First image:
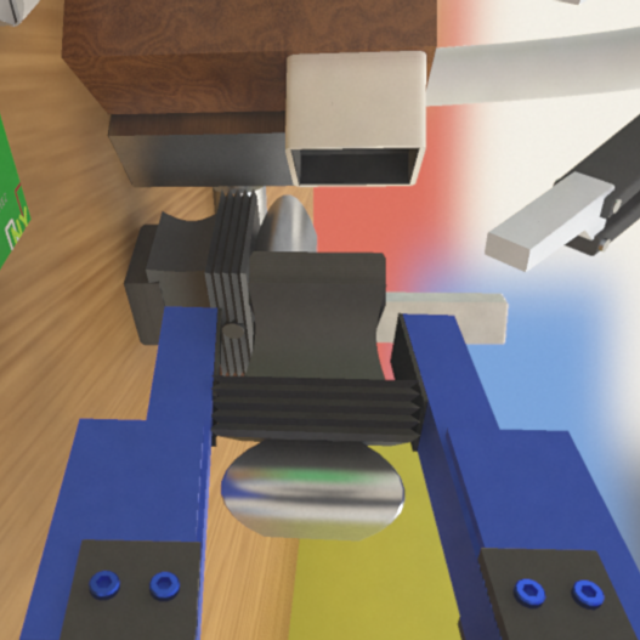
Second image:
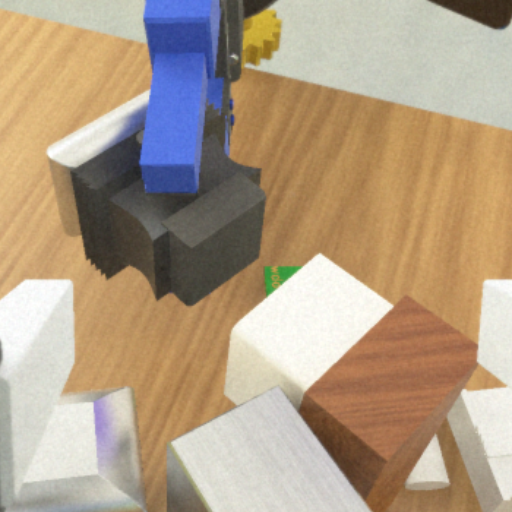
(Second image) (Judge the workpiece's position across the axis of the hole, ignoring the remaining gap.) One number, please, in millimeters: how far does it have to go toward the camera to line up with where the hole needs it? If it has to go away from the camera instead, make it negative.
+13.5 mm
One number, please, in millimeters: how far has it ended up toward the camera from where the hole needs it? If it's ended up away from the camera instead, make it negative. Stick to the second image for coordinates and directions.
-13.5 mm
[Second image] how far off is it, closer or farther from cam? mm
farther, 13.5 mm
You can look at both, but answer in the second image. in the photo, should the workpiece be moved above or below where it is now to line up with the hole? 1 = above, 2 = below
2
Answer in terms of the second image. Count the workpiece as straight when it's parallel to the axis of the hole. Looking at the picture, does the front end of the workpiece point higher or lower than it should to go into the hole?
lower
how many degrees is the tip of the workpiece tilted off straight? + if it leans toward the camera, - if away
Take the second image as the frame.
+2.0°
